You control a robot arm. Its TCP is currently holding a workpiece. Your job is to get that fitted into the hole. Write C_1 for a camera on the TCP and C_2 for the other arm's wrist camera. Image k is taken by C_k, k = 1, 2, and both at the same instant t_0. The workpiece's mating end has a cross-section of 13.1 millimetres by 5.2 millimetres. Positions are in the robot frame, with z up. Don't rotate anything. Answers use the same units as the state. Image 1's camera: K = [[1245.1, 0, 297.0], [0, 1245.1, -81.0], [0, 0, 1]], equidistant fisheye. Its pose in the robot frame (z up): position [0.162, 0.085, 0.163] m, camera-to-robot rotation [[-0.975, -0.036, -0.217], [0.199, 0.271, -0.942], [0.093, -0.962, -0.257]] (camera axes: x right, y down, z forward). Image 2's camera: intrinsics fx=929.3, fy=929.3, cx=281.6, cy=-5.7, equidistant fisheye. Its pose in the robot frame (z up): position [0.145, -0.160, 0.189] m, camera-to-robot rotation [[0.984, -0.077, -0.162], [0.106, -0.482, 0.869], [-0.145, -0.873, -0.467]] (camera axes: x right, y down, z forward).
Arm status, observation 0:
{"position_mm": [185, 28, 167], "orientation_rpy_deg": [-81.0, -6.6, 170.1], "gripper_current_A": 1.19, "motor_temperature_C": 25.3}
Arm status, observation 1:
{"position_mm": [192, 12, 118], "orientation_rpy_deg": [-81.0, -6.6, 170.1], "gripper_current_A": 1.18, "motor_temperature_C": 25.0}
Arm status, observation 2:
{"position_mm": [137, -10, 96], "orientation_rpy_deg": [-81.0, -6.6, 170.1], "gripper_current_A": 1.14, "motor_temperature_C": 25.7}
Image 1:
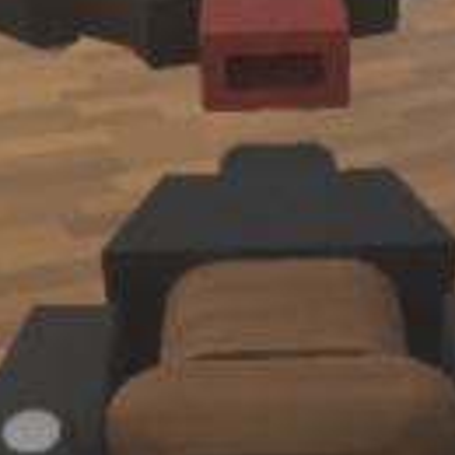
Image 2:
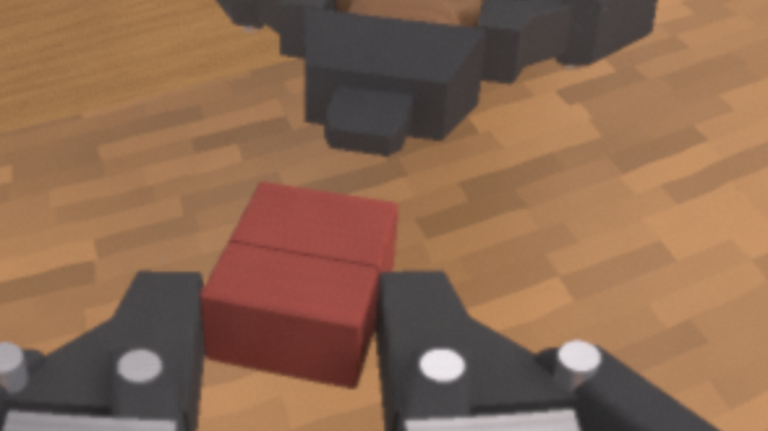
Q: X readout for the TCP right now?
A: 137
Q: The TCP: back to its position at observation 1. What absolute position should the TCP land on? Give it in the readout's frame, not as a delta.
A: [192, 12, 118]
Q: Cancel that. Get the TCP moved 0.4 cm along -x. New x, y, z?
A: [133, -10, 96]
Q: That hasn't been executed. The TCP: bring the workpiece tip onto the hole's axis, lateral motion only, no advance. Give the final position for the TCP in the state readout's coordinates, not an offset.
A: [137, -10, 96]
